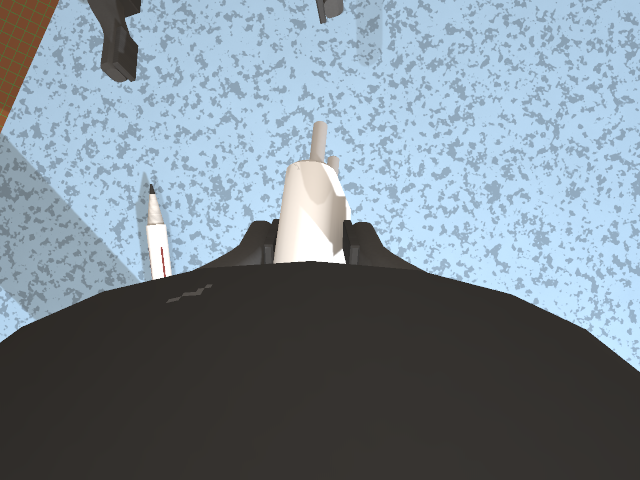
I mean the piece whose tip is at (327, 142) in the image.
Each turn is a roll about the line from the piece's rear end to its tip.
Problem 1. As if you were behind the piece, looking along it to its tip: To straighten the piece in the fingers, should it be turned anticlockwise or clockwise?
clockwise
